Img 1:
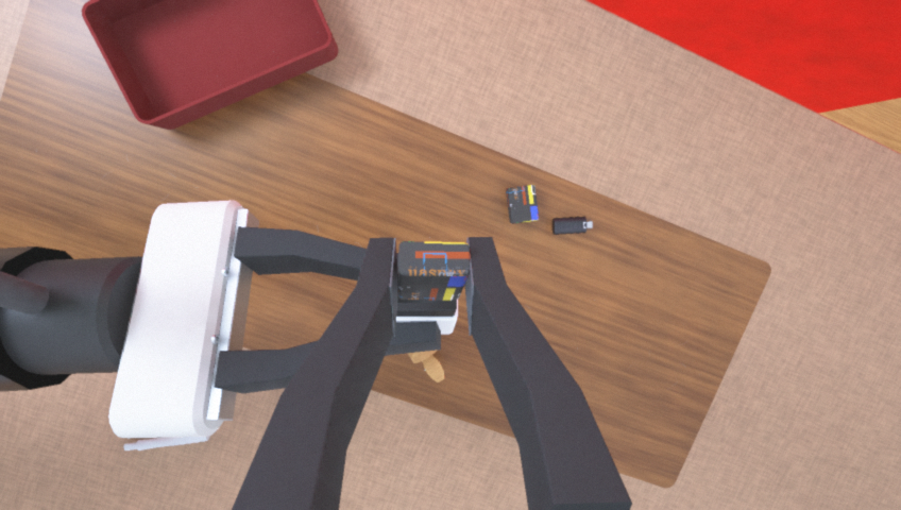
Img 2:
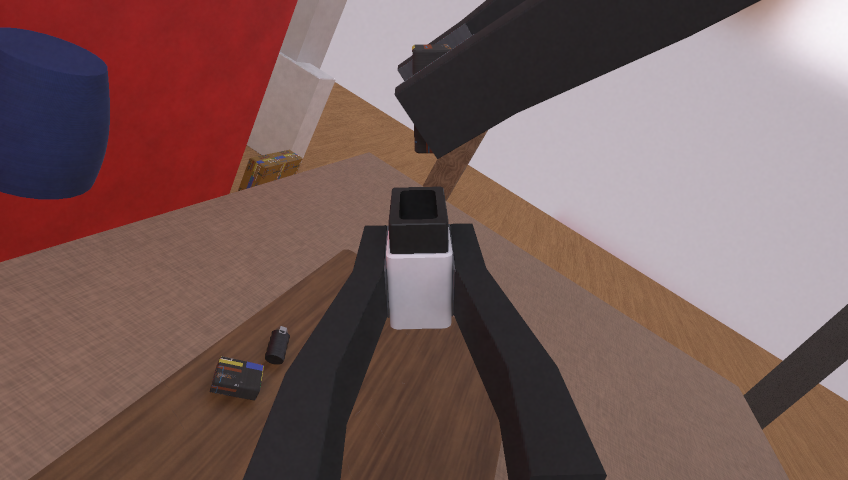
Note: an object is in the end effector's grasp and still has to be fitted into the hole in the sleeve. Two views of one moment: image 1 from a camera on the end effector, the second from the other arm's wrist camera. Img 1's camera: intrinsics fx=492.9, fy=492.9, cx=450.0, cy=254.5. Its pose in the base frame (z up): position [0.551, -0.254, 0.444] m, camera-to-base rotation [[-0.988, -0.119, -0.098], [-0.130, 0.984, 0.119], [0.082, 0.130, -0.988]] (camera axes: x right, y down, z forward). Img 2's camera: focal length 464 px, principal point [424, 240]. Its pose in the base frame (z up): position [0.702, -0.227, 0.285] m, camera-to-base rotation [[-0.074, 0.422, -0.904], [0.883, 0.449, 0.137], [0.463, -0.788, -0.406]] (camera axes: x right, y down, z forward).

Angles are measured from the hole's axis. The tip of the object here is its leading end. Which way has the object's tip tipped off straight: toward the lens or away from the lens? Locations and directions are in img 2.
Toward the lens, by 2.2°.
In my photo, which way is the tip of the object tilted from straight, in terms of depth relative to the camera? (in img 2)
Toward the camera
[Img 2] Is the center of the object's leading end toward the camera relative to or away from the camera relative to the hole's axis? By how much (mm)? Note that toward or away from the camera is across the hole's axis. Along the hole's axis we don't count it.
away, 3.5 mm
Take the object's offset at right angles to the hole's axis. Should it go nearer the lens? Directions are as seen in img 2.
Yes
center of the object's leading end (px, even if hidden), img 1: [428, 285]
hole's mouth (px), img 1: [420, 288]
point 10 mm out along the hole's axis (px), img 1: [420, 281]
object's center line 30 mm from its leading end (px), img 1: [434, 259]
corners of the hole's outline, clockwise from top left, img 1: [391, 273], [448, 273], [449, 302], [390, 302]
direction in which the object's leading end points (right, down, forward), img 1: [-0.10, 0.36, 0.93]
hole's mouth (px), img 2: [418, 203]
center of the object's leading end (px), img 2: [432, 143]
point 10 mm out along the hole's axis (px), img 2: [417, 178]
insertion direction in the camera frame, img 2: [0.01, 0.88, 0.48]
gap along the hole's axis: 21.6 mm
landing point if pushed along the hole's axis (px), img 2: [432, 199]
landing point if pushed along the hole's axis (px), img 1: [427, 299]
